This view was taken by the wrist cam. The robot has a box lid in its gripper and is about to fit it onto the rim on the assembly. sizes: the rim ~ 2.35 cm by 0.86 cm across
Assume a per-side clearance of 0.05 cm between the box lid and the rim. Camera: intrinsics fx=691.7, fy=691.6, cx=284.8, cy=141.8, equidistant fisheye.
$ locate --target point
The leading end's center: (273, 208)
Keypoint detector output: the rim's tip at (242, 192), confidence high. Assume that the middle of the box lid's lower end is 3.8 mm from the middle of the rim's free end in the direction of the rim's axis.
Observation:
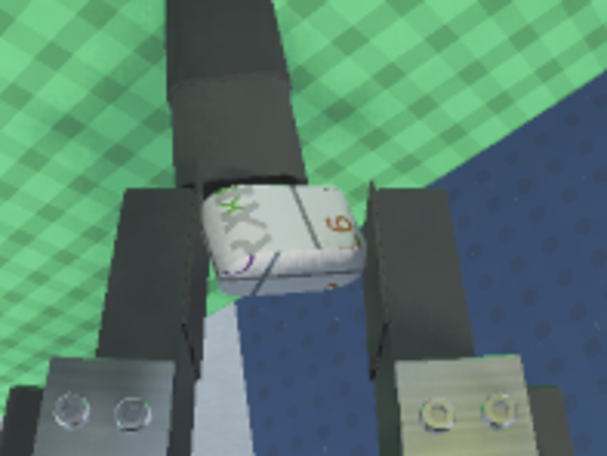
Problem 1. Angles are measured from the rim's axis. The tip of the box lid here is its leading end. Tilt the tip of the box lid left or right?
Right
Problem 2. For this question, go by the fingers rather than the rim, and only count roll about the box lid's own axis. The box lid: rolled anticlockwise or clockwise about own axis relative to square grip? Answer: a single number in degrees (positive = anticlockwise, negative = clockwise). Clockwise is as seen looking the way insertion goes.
-23
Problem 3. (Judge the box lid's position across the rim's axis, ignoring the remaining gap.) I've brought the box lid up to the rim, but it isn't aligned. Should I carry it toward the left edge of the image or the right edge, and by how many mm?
The left edge, 5 mm
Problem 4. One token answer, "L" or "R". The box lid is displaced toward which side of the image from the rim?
R
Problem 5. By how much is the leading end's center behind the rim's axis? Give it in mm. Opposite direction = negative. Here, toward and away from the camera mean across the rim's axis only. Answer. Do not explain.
+1
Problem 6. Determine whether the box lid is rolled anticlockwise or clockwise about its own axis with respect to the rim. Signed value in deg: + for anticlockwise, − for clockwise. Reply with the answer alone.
-22
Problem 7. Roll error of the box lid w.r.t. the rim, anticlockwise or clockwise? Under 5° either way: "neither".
clockwise
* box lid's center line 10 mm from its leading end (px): (291, 254)
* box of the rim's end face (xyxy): [174, 172, 308, 212]
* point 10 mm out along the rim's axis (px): (248, 239)
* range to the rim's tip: 12.1 cm
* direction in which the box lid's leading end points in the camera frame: [-0.32, -0.71, 0.63]
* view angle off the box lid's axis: 56°
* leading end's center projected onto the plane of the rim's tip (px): (270, 191)
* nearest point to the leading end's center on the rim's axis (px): (244, 209)
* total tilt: 10°
